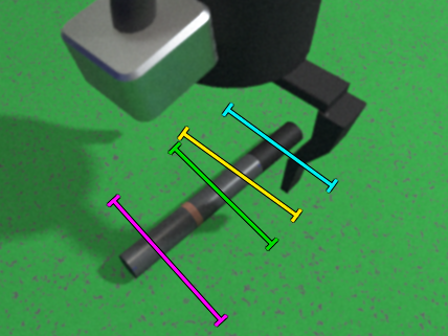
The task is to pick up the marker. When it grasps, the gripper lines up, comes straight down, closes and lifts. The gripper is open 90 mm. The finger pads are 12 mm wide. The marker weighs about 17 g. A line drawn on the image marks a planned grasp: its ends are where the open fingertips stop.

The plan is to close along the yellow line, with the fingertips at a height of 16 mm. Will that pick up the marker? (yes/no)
no
